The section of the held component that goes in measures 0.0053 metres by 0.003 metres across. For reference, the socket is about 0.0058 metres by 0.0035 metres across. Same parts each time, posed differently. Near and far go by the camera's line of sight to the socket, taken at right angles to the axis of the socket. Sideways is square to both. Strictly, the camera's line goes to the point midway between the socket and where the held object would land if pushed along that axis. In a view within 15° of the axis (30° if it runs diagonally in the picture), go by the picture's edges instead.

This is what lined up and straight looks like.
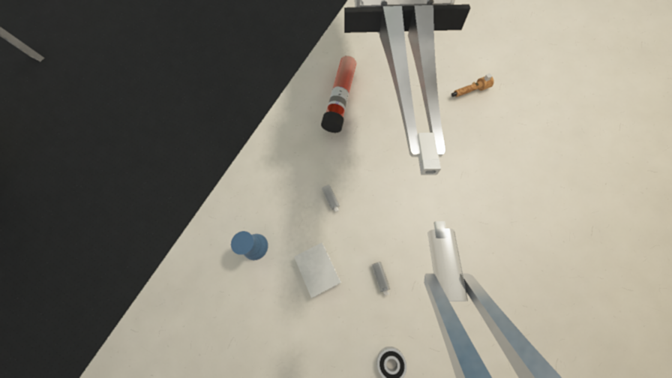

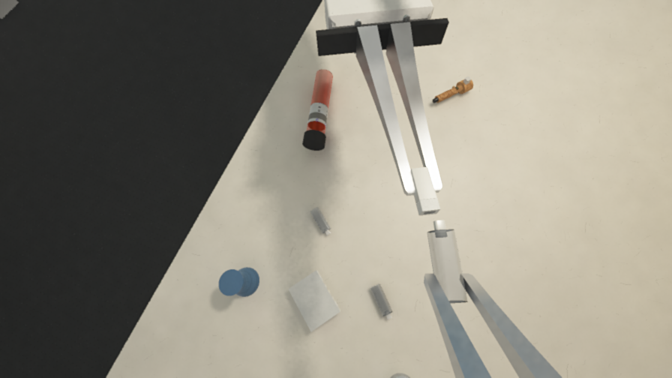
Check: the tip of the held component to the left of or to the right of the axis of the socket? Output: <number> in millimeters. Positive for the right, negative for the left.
+3.1
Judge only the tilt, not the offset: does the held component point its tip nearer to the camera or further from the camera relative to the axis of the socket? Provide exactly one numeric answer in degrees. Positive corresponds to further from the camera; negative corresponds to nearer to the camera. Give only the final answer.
-6
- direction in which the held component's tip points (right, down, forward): [-0.05, -0.95, 0.30]

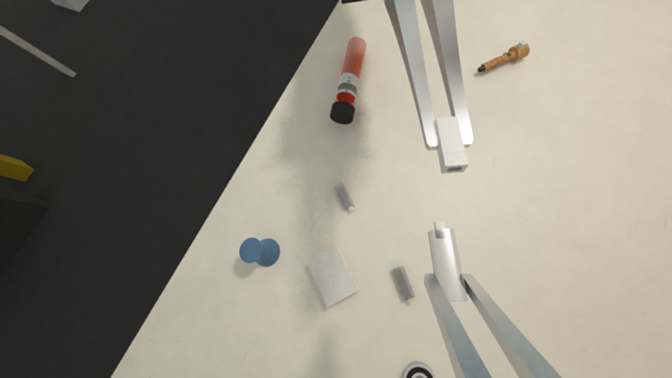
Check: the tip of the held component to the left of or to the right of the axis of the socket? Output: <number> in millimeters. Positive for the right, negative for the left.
-10.4
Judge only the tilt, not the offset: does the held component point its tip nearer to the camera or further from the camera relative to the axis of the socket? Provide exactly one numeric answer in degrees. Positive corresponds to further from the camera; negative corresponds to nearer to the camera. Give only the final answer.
+2
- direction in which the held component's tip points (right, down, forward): [0.01, -0.90, 0.43]

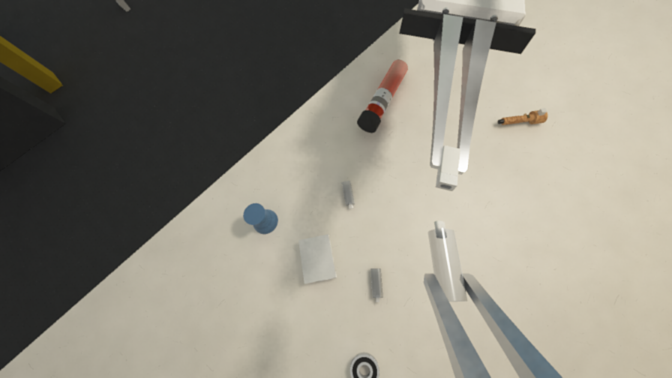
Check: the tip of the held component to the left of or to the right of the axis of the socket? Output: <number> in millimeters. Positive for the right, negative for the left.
-1.3
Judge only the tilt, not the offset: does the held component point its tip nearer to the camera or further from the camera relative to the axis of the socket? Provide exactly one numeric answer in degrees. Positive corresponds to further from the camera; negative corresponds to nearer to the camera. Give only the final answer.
-5
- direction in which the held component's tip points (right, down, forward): [0.01, -0.90, 0.43]

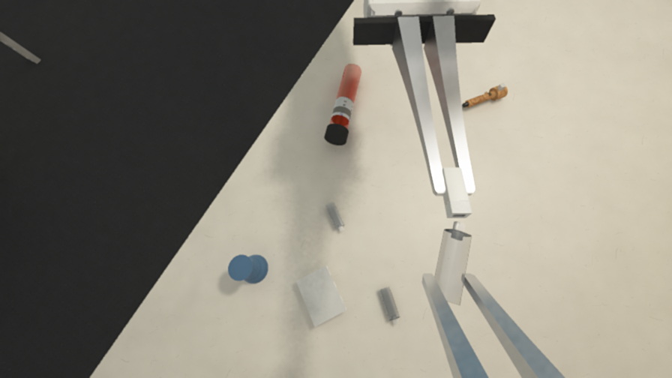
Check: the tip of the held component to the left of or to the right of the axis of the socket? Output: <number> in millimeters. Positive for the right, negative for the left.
-0.5
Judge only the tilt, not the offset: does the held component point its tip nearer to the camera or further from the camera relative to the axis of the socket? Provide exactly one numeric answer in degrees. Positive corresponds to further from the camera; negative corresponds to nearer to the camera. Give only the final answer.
-1
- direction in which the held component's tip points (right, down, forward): [0.30, -0.92, 0.26]

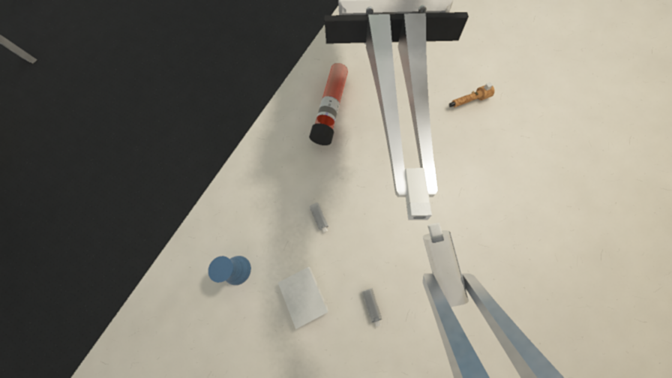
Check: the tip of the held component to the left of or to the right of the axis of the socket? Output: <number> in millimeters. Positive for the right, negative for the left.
+5.5
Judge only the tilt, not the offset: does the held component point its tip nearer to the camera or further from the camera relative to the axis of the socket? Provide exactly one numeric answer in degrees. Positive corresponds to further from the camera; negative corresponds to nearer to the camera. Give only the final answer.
-31
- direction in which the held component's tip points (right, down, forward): [-0.27, -0.96, -0.04]

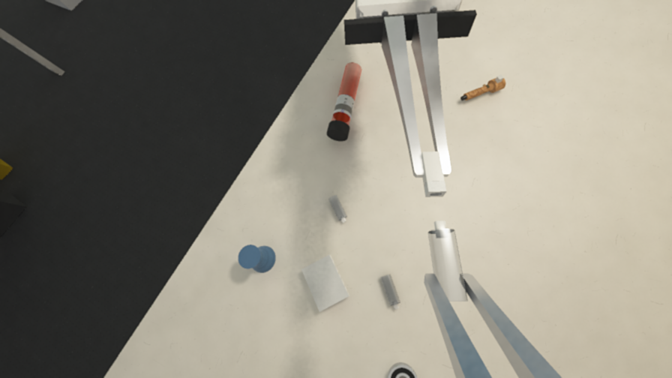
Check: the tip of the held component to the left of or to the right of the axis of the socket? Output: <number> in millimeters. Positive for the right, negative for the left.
-0.5
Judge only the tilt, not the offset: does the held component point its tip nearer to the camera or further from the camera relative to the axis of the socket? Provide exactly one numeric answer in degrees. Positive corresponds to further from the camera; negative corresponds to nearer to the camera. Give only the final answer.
-1
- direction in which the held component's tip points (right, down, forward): [0.01, -0.91, 0.41]

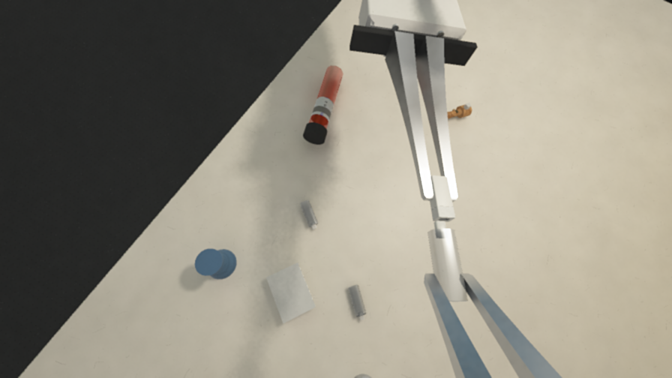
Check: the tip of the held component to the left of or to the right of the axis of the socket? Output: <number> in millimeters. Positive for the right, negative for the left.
-2.4
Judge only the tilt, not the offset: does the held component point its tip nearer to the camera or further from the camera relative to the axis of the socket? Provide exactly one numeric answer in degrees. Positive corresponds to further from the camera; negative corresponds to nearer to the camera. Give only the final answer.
0
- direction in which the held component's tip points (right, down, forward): [0.01, -0.90, 0.43]
